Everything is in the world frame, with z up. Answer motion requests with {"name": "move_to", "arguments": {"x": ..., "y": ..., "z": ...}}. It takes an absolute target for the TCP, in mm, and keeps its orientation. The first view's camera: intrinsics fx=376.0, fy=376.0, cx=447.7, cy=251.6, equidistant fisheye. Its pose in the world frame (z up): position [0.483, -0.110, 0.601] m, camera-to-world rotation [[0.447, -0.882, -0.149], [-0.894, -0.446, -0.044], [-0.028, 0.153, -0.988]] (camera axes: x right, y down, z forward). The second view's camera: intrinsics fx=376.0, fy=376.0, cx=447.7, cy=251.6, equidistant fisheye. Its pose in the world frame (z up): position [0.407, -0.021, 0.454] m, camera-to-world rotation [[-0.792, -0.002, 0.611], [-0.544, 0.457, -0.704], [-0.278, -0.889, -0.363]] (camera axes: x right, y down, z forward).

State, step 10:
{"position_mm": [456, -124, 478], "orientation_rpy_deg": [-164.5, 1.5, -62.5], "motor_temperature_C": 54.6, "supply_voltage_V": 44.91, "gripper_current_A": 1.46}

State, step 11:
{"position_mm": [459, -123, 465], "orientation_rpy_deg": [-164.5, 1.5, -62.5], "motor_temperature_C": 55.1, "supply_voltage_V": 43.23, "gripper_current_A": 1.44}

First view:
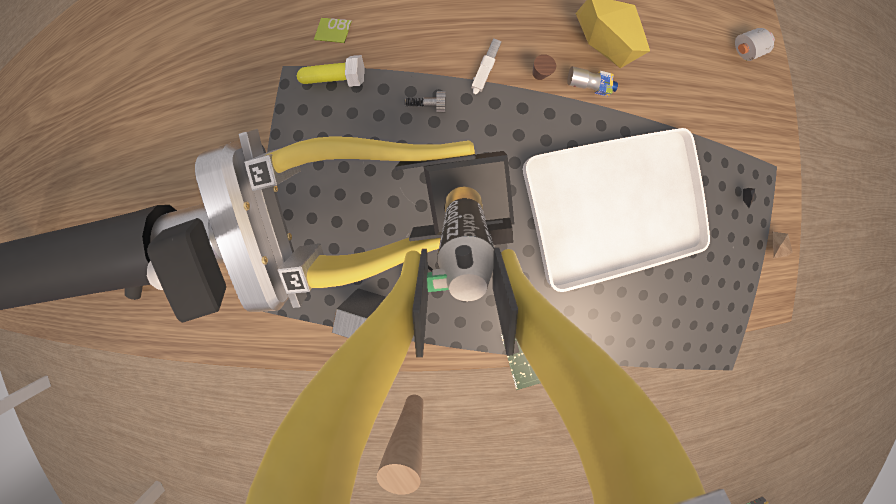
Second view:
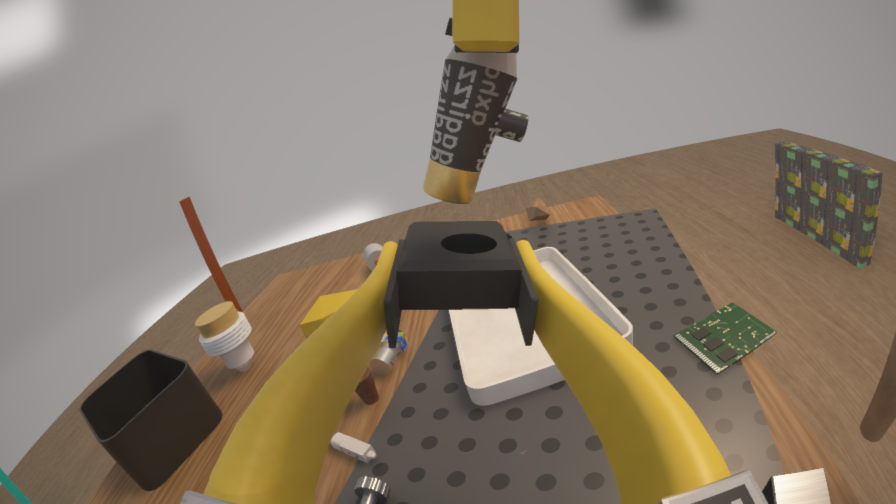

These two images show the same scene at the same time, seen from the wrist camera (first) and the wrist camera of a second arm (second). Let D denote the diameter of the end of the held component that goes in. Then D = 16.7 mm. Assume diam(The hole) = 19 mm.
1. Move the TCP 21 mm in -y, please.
{"name": "move_to", "arguments": {"x": 459, "y": -144, "z": 465}}
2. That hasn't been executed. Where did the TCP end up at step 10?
[456, -124, 478]
